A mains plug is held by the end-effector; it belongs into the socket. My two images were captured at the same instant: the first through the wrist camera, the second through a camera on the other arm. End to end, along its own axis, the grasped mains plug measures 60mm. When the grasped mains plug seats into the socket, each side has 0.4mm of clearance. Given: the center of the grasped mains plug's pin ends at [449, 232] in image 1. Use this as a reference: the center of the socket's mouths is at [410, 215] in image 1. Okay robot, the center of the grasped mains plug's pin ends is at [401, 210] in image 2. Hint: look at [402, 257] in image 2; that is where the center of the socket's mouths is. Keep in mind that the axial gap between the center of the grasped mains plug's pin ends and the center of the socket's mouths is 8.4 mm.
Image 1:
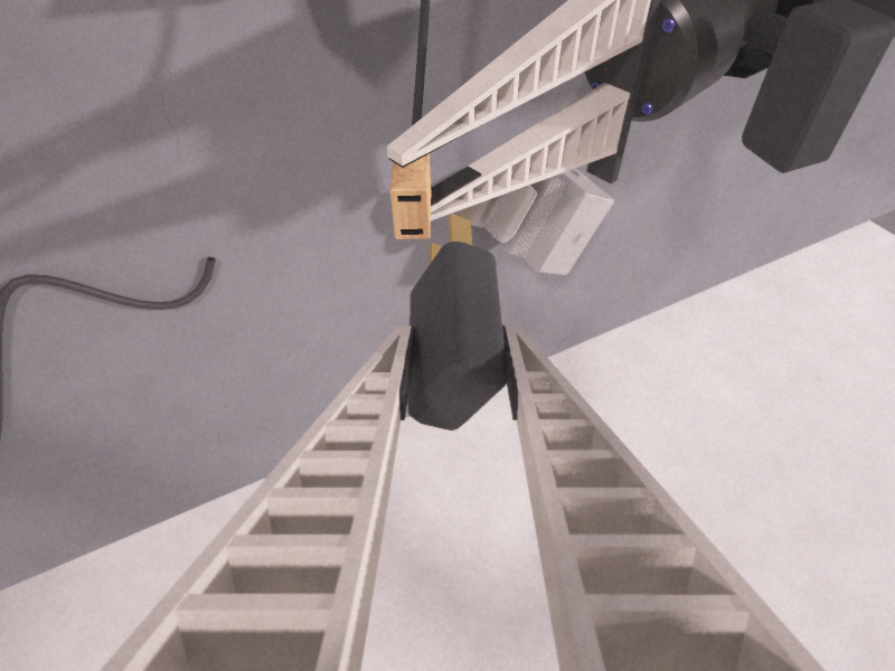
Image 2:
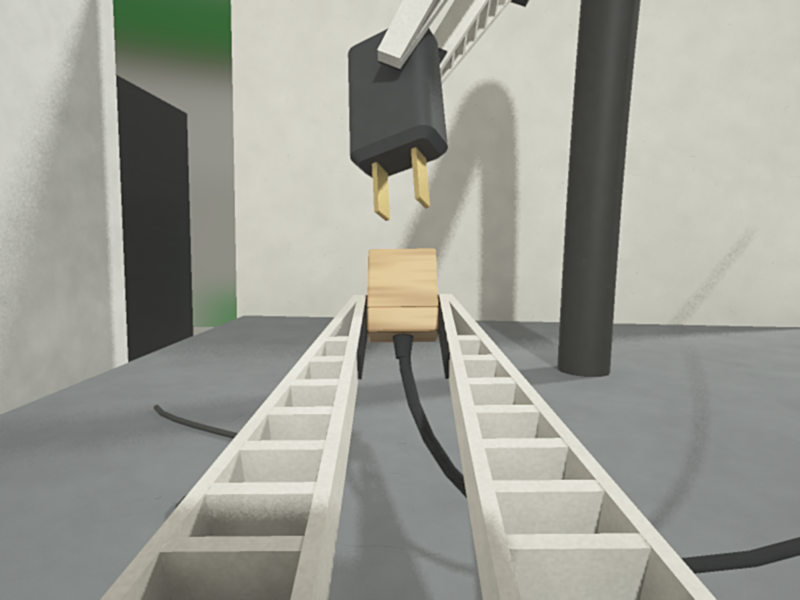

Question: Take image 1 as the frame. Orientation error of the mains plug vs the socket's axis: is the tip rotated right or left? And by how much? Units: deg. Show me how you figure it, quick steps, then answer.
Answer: Tip at [449, 232]
50 mm back along its center line: [455, 372]
If it were straight, that would be at [451, 367]
The difference has a component of 4.4 px right
At about 4.1 px/mm, that's 4.4 / 4.1 = 1.1 mm
Its tail end leans asin(1.1 / 50) = 1° that way, so its tip points left
=> left, 1°

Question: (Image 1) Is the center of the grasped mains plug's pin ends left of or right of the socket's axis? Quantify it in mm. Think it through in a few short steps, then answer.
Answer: Tip at [449, 232], socket at [410, 215]
Gap along the axis ≈ 8.4 mm
Pushed straight in, it lands at [449, 214]
Its miss has a component of 38.8 px right
Scale that way ≈ 3.26 px/mm
Offset = 38.8 / 3.26 = 11.9 mm
=> right, 11.9 mm

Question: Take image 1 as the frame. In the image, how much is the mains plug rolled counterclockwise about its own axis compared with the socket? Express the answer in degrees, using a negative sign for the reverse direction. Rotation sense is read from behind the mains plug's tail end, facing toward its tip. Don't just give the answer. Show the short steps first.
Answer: Across its tip, its midline runs from [440, 229] to [459, 236]
Matched to the socket, that would run from [439, 233] to [460, 232]
So it's rolled about 28° clockwise
=> -28

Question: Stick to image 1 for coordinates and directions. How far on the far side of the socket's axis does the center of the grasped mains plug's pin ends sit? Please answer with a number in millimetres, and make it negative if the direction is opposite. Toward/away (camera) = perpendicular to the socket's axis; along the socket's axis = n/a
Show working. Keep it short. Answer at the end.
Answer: Image 1: tip at [449, 232], socket at [410, 215]
Image 2: tip at [401, 210], socket at [402, 257]
Let g be the gap along the axis, d the offset away from image 1's camera, and s the offset to the right in image 1
s ≈ 11.9 mm
In image 1 it looks 4.1 mm out along the axis: 0.62 g + 0.78 d - 0.04 s = 4.1
In image 2 it looks 12.8 mm out along the axis: 0.9 g - 0.03 d + 0.44 s = 12.8
Solving: g = 8.4 mm, d = -0.8 mm
=> -0.8

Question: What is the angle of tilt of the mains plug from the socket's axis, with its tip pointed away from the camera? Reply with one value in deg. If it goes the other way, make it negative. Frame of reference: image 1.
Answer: -2

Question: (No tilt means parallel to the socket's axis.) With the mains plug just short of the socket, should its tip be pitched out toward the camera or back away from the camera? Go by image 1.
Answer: Back away from the camera

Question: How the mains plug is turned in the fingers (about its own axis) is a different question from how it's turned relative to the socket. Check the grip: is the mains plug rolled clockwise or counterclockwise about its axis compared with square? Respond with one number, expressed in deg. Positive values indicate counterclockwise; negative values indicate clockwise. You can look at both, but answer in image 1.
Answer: -28
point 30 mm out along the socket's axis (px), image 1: [406, 284]
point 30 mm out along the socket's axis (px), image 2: [401, 170]
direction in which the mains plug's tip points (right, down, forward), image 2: [0.05, 0.94, -0.35]
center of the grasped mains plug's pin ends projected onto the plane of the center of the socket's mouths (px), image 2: [402, 237]
